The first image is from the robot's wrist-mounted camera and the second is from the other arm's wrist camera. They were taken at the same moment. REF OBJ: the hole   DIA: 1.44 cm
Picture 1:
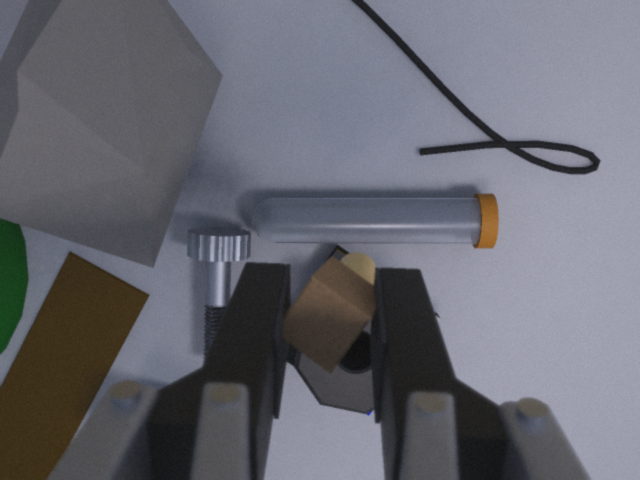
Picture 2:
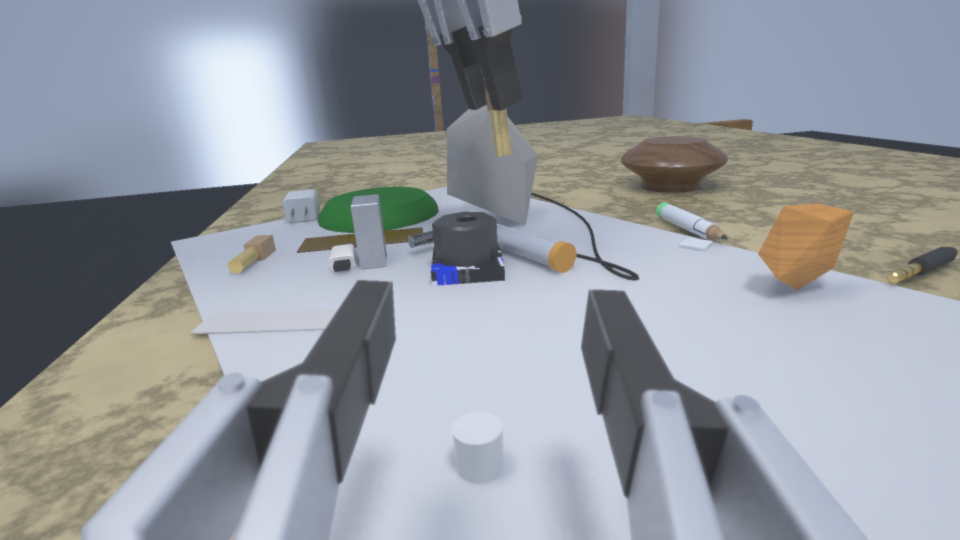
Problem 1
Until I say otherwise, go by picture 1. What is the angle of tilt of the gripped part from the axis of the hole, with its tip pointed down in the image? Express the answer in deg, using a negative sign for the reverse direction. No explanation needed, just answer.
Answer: +1.0
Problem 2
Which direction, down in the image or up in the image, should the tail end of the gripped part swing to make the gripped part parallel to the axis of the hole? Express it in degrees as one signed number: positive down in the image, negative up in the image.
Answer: +1.0
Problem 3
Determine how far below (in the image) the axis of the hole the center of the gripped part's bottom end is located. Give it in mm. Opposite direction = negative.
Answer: -36.2
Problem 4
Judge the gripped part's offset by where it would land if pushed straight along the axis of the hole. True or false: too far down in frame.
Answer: False
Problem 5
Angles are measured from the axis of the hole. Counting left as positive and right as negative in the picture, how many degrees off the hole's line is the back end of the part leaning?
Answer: 8.8°
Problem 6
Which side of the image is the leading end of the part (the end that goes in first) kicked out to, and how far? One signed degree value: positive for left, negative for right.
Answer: -8.8°
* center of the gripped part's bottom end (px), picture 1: [356, 271]
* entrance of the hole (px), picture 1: [356, 351]
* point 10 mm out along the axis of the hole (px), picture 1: [357, 361]
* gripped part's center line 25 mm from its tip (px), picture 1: [343, 291]
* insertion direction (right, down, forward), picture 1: [0.03, -0.16, 0.99]
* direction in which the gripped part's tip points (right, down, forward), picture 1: [0.18, -0.14, 0.97]
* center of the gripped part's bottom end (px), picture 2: [504, 155]
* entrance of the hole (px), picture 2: [466, 218]
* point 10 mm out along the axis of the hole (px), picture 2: [465, 204]
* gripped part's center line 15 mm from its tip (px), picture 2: [501, 133]
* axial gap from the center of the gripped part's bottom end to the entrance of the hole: 37.5 mm
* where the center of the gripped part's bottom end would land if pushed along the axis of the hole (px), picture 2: [506, 207]
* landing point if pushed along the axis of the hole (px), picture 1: [353, 249]
